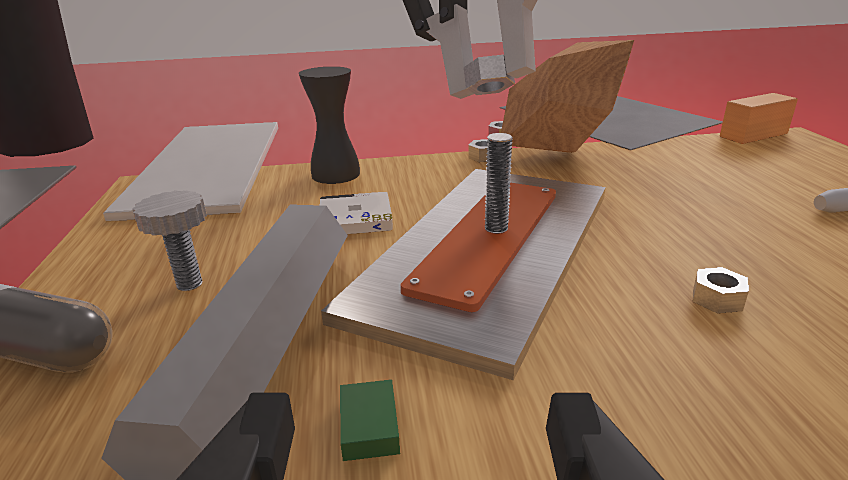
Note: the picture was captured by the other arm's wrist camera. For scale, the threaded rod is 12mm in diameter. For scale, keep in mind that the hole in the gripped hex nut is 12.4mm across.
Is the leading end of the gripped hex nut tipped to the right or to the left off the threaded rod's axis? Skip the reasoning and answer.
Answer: Right
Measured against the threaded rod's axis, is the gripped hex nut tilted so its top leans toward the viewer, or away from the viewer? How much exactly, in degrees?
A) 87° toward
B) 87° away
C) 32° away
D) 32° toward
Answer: C
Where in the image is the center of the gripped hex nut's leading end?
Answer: [490, 86]
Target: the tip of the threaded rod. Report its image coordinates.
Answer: [499, 136]
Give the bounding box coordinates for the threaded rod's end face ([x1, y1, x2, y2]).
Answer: [487, 132, 512, 140]
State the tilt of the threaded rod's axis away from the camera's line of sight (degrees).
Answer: 72°
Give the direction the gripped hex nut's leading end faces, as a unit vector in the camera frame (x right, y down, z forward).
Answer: [0.12, 0.99, -0.08]
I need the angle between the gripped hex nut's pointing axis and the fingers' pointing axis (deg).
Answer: 0°
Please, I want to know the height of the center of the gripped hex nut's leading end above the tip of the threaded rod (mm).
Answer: 22.3 mm
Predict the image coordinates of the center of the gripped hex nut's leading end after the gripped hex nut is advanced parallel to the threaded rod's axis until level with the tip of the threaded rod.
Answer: [489, 135]
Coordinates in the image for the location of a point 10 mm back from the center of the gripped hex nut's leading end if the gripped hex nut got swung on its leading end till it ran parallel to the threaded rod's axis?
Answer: [491, 63]
